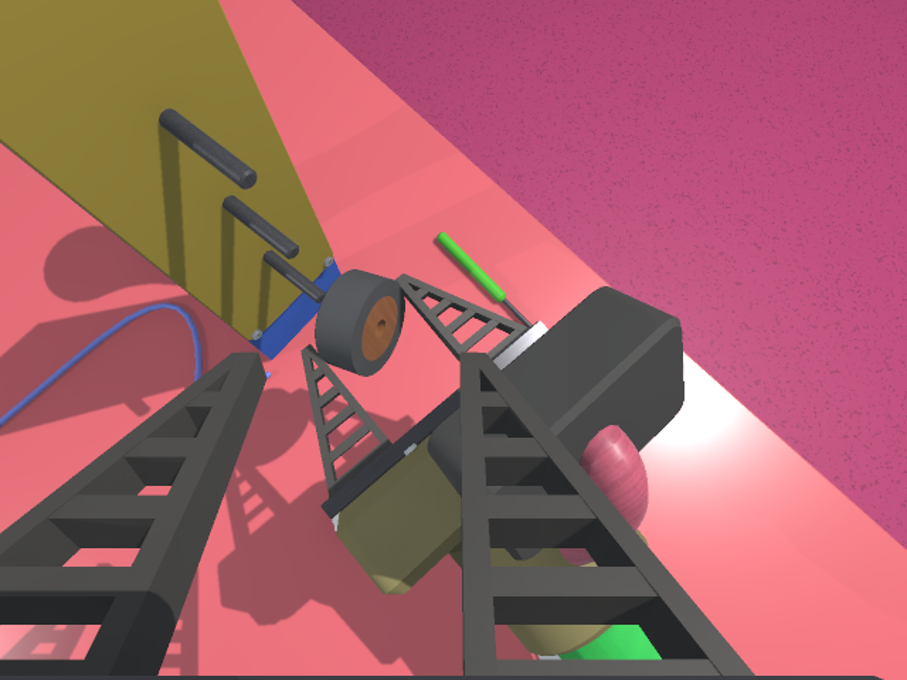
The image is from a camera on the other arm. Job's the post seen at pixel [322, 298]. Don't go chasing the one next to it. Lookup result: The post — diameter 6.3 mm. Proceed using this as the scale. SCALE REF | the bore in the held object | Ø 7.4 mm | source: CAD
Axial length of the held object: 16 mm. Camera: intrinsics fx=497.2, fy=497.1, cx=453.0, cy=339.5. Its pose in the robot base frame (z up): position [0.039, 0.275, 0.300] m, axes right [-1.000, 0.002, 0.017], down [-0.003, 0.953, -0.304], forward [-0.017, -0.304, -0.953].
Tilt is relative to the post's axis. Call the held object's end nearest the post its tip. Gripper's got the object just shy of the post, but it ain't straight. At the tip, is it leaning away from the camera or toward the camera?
Away

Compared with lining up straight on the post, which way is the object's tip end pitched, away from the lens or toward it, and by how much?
Away from the lens, 11°

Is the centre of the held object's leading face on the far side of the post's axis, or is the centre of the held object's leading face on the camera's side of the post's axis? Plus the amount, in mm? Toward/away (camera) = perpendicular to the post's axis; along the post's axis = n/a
22.6 mm to the camera's side

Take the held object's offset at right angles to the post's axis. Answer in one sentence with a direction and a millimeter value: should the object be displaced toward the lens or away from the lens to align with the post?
It should be displaced 22.6 mm away from the lens.

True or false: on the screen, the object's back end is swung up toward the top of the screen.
True

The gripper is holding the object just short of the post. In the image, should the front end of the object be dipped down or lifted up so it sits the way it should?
up

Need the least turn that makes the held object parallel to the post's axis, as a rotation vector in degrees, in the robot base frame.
[-8, -10, -16]

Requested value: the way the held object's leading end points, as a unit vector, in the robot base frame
[0.90, -0.37, -0.22]

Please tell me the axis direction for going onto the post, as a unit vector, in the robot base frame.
[0.78, -0.63, 0.00]

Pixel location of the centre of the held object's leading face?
(344, 317)

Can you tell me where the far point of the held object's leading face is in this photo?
(365, 329)

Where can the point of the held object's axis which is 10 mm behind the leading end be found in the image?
(366, 324)

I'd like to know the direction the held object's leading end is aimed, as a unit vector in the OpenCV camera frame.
[-0.91, -0.29, 0.31]

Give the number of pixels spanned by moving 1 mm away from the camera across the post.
1.0

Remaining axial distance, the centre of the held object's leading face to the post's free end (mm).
22.7 mm

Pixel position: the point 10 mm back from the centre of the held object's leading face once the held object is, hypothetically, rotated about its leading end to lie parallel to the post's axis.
(363, 332)

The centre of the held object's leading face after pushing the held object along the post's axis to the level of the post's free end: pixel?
(303, 283)

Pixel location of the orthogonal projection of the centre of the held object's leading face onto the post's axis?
(359, 328)
